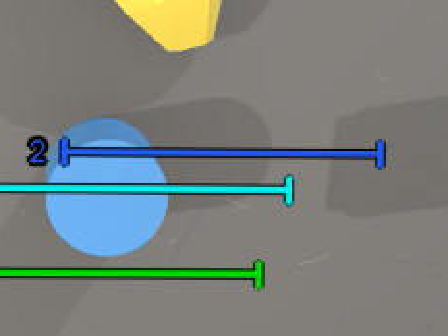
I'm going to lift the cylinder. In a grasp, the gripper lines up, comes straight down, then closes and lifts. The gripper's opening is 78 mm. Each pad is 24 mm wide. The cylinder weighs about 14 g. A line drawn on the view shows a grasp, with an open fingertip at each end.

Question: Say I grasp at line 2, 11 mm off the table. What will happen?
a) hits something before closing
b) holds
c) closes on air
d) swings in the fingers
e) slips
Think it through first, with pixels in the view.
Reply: Open fingertips: (64, 151) and (380, 154)
Way in: a finger hits the cylinder at (61, 217).
Answer: a
